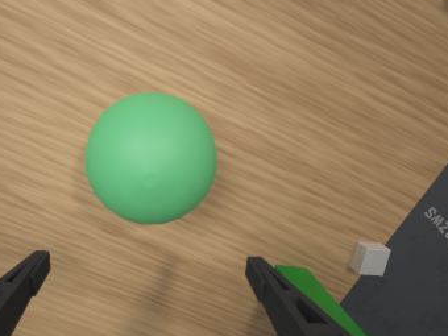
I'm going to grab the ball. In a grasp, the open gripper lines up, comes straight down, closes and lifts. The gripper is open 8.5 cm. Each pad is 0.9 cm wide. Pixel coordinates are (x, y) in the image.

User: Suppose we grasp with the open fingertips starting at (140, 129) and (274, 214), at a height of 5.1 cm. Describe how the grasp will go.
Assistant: A finger hits the ball on the way in.
